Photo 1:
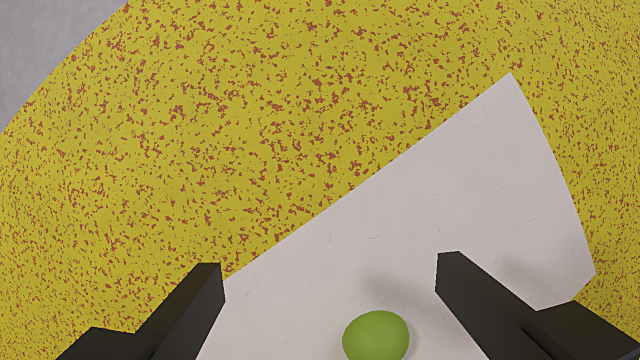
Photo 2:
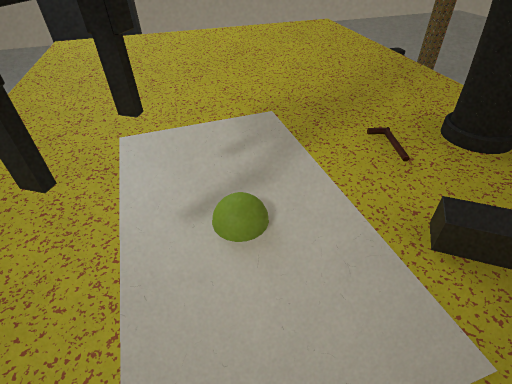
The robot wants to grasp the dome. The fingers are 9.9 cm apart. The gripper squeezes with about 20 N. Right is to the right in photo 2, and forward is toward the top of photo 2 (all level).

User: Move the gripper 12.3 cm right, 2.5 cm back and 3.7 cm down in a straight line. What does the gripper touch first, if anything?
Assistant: Nothing
